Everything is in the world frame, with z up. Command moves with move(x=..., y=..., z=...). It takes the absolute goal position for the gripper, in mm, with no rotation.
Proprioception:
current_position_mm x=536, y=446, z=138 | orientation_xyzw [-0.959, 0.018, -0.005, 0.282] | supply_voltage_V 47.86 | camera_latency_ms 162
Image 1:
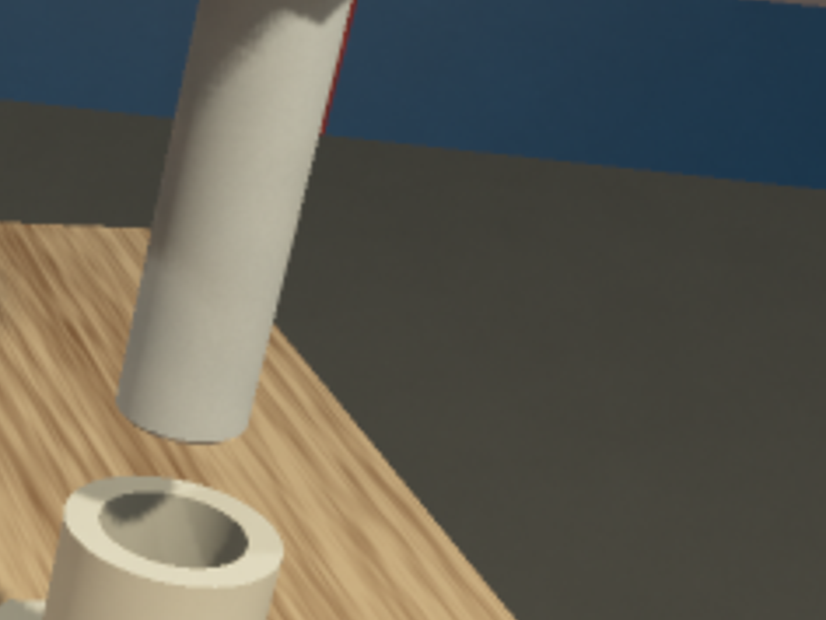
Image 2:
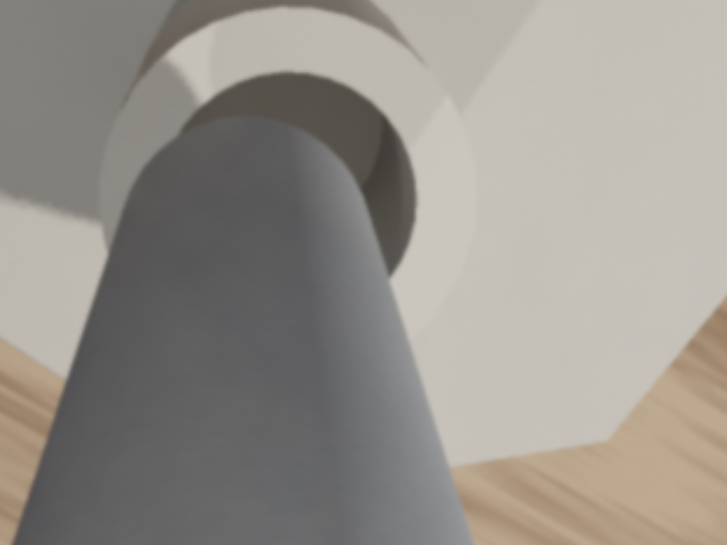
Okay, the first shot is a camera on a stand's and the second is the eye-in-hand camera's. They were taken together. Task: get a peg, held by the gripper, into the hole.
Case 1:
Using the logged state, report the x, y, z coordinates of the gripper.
x=536, y=446, z=138
